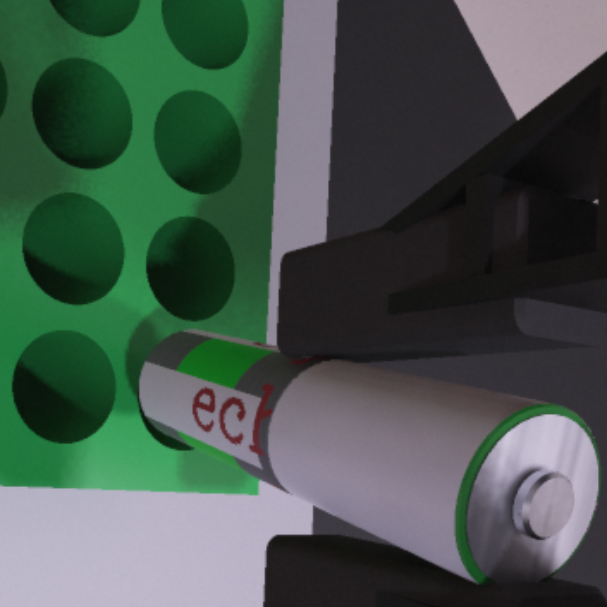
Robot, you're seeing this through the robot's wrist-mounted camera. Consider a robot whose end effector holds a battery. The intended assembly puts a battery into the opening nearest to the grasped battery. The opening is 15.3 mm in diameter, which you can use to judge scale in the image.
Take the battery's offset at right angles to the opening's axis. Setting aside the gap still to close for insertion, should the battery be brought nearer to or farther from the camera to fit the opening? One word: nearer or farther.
farther

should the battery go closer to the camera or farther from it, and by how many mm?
farther from the camera, 6 mm

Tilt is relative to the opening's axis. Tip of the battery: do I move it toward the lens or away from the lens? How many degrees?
Toward the lens, 3°

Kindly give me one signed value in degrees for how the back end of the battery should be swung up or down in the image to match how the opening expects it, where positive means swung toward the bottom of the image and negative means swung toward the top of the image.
-11°

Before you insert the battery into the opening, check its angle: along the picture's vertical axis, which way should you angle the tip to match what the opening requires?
Down

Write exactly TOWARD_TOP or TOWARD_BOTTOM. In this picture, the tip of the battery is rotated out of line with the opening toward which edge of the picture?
TOWARD_TOP

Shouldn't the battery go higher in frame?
No
